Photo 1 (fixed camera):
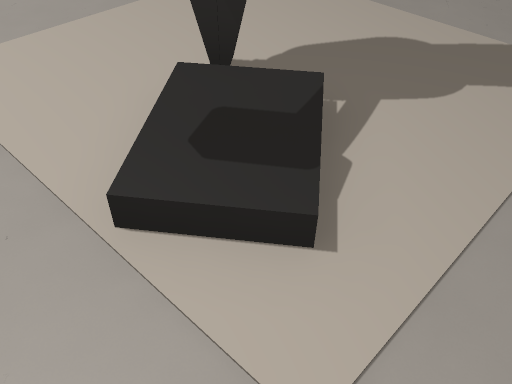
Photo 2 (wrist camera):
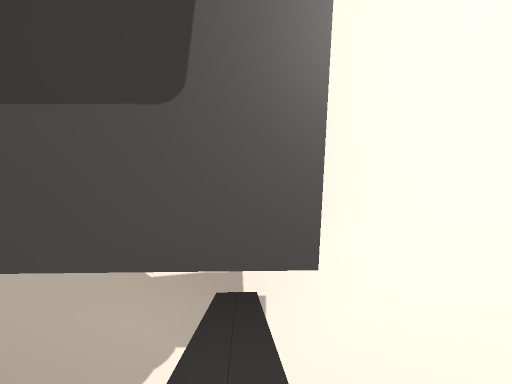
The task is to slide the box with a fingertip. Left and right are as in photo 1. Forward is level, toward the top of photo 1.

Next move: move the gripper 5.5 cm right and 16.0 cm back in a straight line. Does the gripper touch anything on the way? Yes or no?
Yes
